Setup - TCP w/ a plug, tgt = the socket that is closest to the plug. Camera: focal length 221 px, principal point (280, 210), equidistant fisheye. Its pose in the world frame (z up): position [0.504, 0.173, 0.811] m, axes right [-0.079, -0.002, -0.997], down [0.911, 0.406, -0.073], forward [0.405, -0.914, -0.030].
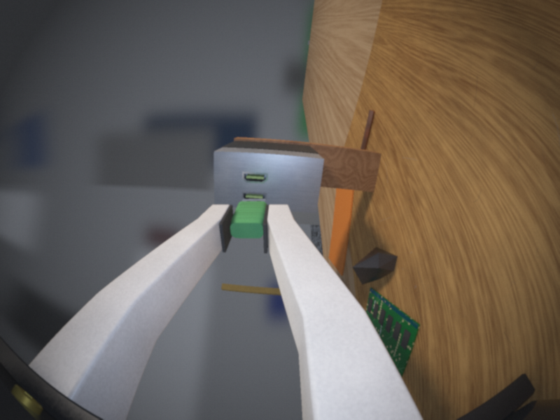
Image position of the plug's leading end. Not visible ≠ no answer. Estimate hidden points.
(254, 202)

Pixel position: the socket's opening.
(254, 197)

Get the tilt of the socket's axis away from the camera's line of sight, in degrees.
20 deg

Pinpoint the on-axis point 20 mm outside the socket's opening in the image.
(250, 208)

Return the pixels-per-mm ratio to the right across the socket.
1.5

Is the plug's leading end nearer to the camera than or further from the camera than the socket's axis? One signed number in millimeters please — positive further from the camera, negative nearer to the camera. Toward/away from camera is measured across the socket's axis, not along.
-1

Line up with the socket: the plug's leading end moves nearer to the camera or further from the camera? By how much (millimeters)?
further, 1 mm

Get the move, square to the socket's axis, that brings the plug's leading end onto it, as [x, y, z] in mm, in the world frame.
[0.7, 0.0, 1.4]

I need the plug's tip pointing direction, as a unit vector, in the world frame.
[-0.01, -1.00, 0.00]

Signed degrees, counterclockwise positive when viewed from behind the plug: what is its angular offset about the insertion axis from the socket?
+5

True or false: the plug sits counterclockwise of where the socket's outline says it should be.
True.

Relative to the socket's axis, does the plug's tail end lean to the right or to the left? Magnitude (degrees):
right, 1 deg

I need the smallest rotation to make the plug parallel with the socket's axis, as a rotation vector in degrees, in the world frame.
[0, 0, 2]

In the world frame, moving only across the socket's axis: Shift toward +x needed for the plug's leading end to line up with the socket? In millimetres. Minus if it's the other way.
1

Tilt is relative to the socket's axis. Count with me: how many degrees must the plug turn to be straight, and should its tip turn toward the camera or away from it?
2 degrees, away from the camera.

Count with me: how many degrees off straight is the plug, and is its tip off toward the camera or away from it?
2 degrees, toward the camera.
